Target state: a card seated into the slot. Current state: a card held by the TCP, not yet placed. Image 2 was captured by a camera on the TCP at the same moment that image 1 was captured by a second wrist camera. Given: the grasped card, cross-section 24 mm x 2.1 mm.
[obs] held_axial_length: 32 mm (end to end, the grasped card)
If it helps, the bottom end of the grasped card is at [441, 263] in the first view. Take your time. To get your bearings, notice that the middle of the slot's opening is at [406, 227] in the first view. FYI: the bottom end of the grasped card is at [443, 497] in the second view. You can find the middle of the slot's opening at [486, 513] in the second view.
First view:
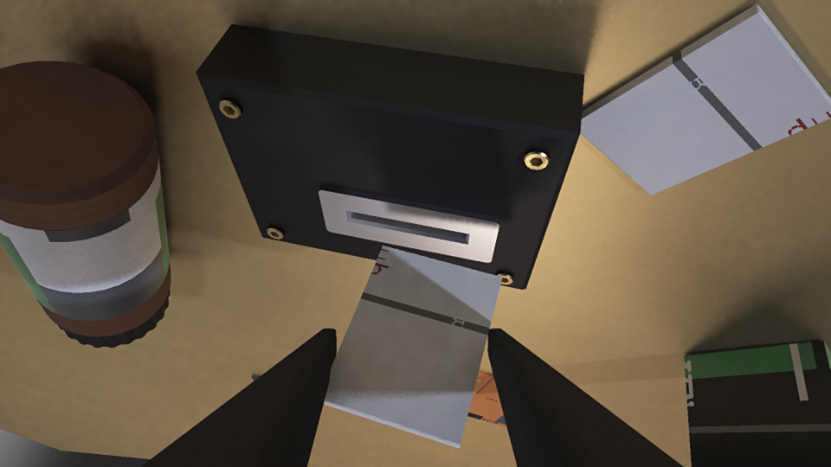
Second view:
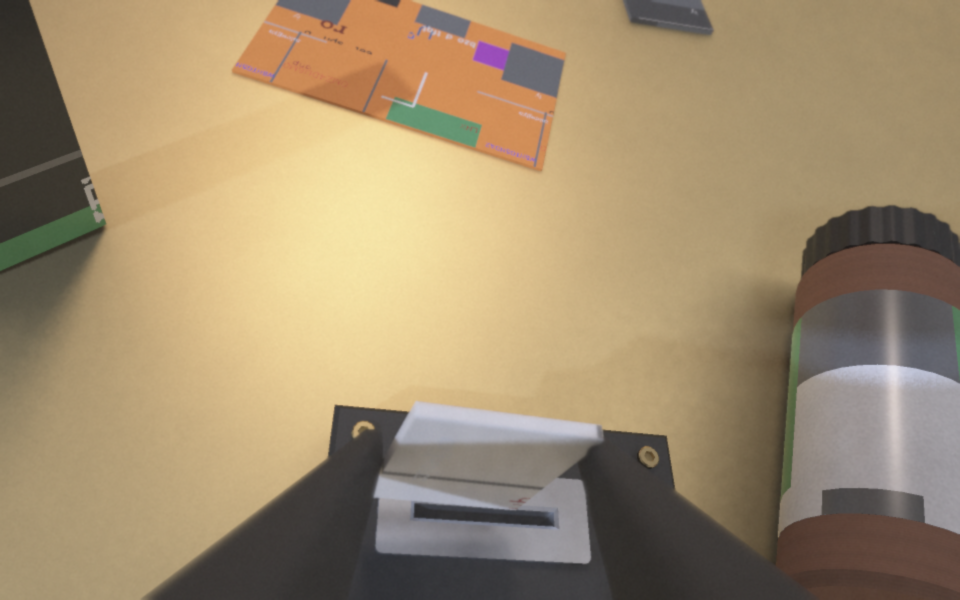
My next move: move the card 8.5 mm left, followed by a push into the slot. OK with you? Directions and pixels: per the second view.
No. That move goes the wrong way. Swing the card's rear end 4 degrees left, pivoting on its leading end. Move the card 8.5 mm right. Then guide it straight in.
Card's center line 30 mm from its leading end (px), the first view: [391, 411]
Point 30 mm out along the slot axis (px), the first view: [365, 365]
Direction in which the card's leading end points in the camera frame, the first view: [0.30, -0.77, 0.56]
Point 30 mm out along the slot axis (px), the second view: [540, 451]
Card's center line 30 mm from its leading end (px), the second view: [507, 427]
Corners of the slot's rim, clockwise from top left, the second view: [414, 501], [554, 511], [555, 525], [414, 516]
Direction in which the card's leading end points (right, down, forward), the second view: [-0.30, 0.52, 0.80]
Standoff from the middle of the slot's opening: 6.7 mm
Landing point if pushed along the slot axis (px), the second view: [436, 509]
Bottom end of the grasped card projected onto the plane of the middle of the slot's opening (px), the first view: [447, 236]
